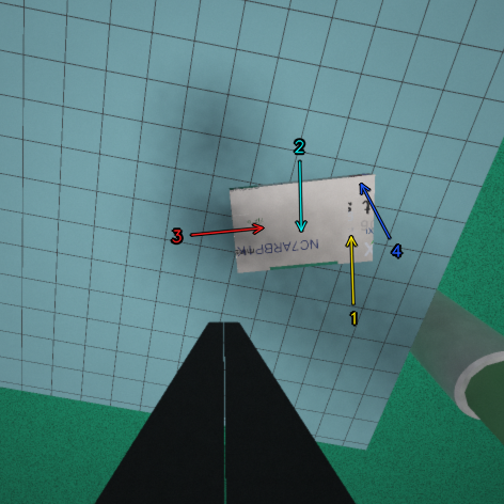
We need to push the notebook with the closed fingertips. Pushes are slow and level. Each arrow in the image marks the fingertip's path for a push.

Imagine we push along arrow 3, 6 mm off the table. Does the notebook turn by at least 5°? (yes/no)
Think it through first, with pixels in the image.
The push goes from [191, 235] to [262, 227].
In the image, it goes mostly right.
The center of mass is at [301, 224].
The push's line passes through the center of mass.
Pushing right, through the center of mass, slides it with almost no turn.
Answer: no
